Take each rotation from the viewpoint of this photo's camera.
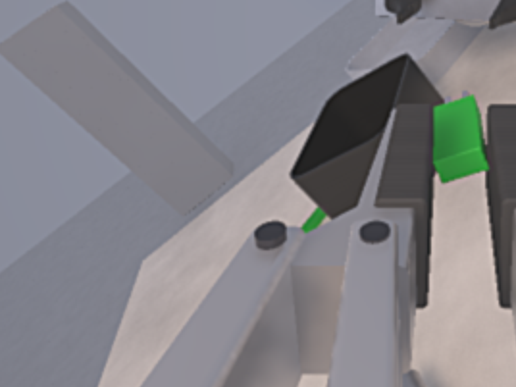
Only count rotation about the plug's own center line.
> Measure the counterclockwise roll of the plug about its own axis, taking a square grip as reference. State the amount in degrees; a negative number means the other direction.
19

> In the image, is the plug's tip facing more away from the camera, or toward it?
Away

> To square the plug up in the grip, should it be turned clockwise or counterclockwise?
Clockwise
